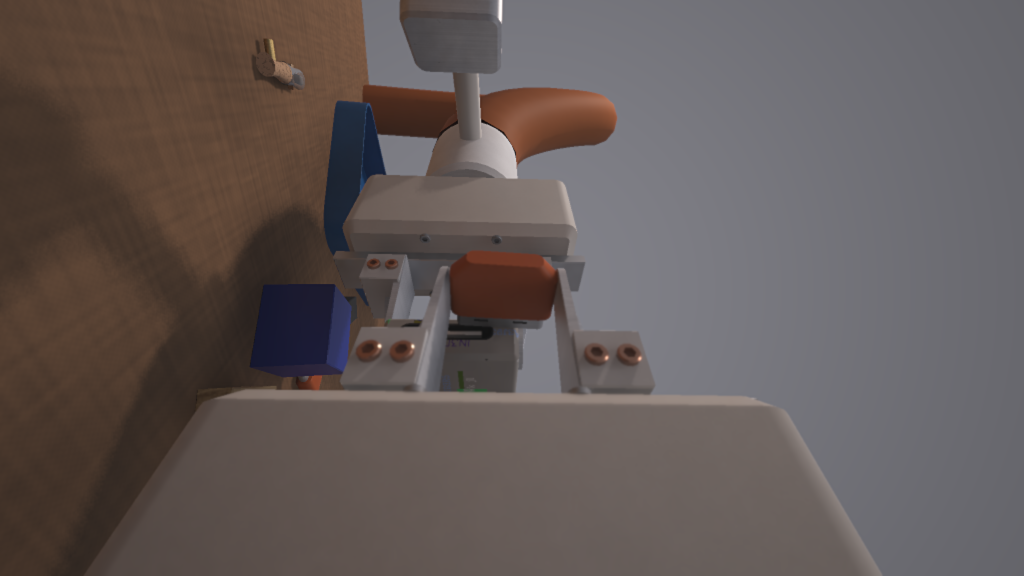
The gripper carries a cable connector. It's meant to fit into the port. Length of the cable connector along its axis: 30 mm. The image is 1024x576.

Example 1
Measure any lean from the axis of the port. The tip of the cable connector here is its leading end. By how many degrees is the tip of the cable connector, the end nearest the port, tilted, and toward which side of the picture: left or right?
2° to the left

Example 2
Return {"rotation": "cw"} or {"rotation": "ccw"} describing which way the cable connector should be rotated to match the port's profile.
{"rotation": "ccw"}

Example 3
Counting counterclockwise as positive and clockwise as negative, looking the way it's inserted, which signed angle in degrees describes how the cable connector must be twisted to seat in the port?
2°

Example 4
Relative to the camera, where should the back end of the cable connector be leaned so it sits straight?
Toward the camera

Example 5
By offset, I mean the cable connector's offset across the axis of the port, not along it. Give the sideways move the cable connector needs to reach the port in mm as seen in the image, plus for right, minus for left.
-20 mm

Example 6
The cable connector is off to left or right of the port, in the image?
Right

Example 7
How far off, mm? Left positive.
-20 mm

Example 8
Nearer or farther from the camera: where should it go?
nearer

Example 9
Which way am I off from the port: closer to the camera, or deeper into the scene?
Deeper into the scene.
